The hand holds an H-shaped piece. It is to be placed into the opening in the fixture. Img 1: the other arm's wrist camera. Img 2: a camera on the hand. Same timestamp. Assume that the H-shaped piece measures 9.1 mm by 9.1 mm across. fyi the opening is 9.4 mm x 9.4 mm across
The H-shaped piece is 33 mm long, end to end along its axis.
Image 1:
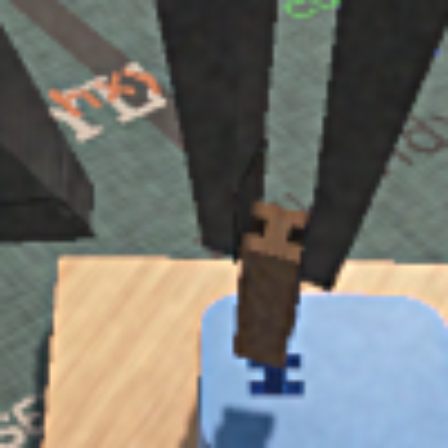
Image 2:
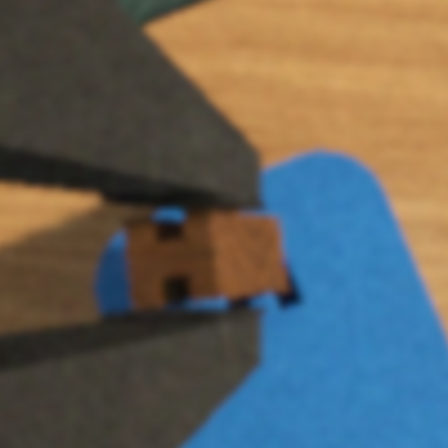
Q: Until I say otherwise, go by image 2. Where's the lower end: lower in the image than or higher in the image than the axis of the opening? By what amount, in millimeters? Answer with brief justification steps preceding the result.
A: Lower end at (248, 258), opening at (254, 282)
Gap along the axis ≈ 8.6 mm
Pushed straight in, it lands at (251, 262)
Its miss has a component of 19.7 px up in the image
Scale that way ≈ 7.68 px/mm
Offset = 19.7 / 7.68 = 2.6 mm
Answer: Higher, 2.6 mm
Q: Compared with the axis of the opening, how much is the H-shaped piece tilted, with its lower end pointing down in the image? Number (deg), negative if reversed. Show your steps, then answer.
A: Lower end at (248, 258)
30 mm back along its center line: (179, 258)
If it were straight, that would be at (234, 239)
The difference has a component of 18.4 px down in the image
At about 9.84 px/mm, that's 18.4 / 9.84 = 1.9 mm
Its rear end leans asin(1.9 / 30) = 4° that way, so its lower end points up in the image
Answer: -4
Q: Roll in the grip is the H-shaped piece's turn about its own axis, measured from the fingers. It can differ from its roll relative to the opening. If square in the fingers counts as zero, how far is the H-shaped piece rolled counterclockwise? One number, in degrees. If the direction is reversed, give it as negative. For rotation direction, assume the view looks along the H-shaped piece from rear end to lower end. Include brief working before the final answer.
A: Across its lower end, its midline runs from (243, 222) to (252, 295)
Square in the fingers, that would run from (248, 221) to (248, 295)
So it's rolled about 7° counterclockwise
Answer: 7
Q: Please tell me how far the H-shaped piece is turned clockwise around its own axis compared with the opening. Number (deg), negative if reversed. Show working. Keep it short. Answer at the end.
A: Across its lower end, its midline runs from (243, 222) to (252, 295)
Matched to the opening, that would run from (234, 224) to (262, 292)
So it's rolled about 16° clockwise
Answer: 16
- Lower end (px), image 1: (264, 340)
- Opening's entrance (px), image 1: (275, 375)
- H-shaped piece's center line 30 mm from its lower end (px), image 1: (275, 242)
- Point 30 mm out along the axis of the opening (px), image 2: (243, 269)
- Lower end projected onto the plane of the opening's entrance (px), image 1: (261, 372)
